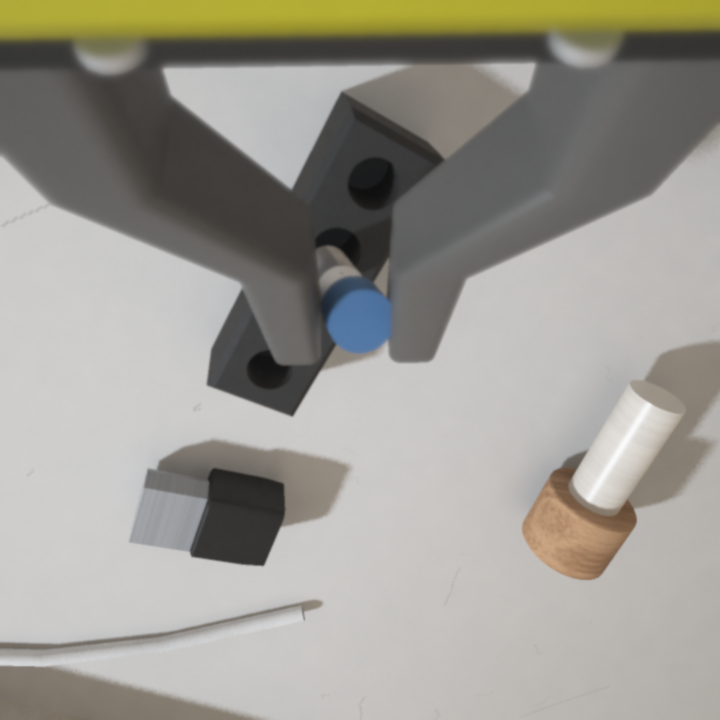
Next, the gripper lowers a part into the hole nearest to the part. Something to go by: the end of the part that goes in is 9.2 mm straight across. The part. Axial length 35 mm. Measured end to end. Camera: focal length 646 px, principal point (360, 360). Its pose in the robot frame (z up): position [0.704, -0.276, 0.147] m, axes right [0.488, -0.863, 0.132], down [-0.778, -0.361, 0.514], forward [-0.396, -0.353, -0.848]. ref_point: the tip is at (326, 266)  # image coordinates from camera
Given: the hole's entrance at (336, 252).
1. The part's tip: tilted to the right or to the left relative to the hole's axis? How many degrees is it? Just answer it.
Left, 6°
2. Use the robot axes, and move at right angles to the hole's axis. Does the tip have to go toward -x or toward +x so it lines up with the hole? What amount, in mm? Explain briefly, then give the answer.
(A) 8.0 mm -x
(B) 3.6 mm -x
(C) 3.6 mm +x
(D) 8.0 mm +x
Move to the right ≈ 2.8 mm, along [0.66, -0.75, 0.00]
Move further from the camera ≈ -2.3 mm, along [-0.75, -0.66, 0.00]
x: 2.8 × 0.66 + -2.3 × -0.75 = 3.6 mm
=> C
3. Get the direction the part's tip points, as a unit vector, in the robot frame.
[-0.16, 0.01, -0.99]
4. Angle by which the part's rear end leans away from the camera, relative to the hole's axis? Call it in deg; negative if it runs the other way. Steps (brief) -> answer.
Tip at (326, 266)
30 mm back along its center line: (355, 311)
If it were straight, that would be at (341, 334)
The difference has a component of 17.2 px nearer to the camera
At about 5.11 px/mm, that's 17.2 / 5.11 = 3.4 mm
Its rear end leans asin(3.4 / 30) = 7° that way, so its tip points further from the camera
=> -7
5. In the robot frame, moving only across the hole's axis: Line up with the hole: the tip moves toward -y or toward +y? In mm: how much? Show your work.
Move to the right ≈ 2.8 mm, along [0.66, -0.75, 0.00]
Move further from the camera ≈ -2.3 mm, along [-0.75, -0.66, 0.00]
y: 2.8 × -0.75 + -2.3 × -0.66 = -0.6 mm
=> -y, 0.6 mm
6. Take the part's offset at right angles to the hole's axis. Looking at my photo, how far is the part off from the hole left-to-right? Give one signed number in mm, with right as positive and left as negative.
-2.8 mm
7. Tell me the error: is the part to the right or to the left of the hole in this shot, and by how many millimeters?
To the left, 2.8 millimeters
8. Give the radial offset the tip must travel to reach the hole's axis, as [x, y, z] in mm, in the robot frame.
[3.5, -0.6, 0.0]
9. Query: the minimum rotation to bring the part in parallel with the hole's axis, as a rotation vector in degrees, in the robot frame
[-1, -9, 0]
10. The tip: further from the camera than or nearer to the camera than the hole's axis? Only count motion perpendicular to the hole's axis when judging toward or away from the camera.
Further
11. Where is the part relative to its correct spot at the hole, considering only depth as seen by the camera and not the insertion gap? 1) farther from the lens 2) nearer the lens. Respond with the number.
1
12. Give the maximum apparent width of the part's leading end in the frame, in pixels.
39 px
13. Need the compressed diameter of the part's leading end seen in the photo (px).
37 px
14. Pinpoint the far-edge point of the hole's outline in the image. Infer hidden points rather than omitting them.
(341, 274)
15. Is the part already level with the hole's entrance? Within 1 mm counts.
Yes
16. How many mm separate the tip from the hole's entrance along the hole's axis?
0.8 mm
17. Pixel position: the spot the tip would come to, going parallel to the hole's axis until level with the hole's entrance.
(325, 264)
